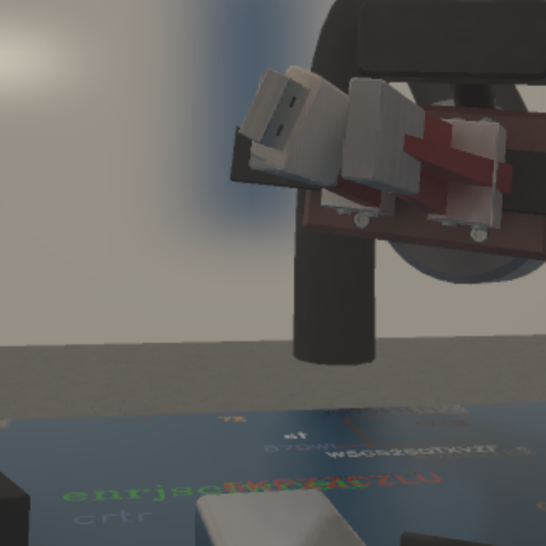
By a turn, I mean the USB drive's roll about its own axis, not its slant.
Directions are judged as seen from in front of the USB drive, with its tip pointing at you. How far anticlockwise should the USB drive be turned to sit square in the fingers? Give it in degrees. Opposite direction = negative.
19.2
